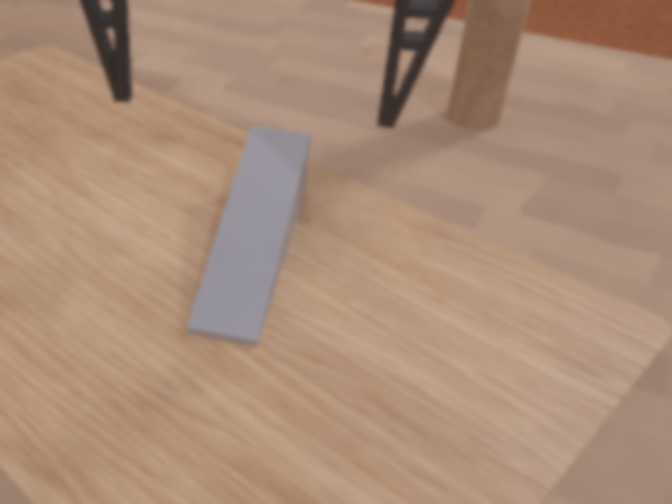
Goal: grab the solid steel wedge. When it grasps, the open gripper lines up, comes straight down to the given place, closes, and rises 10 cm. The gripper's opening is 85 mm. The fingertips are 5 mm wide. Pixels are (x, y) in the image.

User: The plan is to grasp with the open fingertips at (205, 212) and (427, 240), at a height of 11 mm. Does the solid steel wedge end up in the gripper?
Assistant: Yes
